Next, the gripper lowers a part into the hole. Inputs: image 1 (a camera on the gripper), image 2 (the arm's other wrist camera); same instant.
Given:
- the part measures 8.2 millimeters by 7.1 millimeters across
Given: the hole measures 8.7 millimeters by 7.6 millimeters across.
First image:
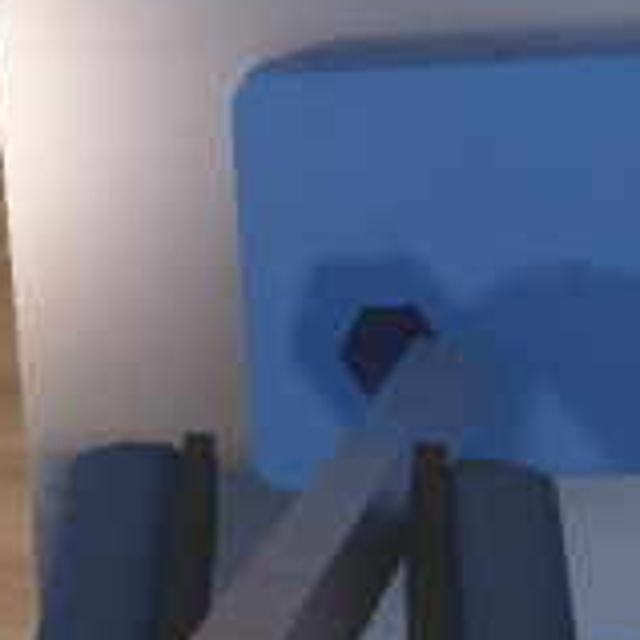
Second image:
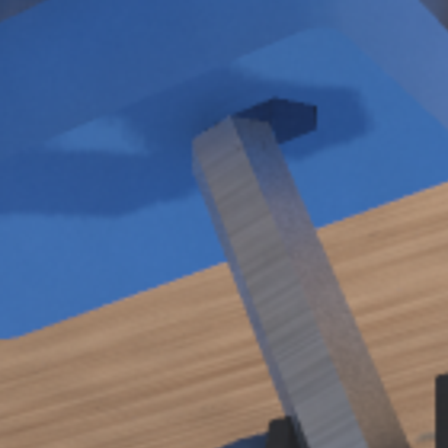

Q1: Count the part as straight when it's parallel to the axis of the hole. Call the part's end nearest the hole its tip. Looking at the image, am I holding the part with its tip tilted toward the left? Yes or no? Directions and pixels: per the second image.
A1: Yes
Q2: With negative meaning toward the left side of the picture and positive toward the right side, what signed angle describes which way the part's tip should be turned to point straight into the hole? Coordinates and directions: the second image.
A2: +13°
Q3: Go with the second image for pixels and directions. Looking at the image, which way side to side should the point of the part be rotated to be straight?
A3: Right
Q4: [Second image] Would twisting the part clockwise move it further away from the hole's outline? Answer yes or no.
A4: Yes
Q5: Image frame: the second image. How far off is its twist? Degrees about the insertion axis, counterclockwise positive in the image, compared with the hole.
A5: -5
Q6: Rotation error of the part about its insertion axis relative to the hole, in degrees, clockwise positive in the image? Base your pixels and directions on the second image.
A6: +5
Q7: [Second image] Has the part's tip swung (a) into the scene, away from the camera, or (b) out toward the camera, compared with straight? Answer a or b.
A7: a
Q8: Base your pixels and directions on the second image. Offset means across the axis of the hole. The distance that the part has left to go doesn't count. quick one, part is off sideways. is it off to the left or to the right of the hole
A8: to the left
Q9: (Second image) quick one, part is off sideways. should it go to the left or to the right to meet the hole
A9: to the right
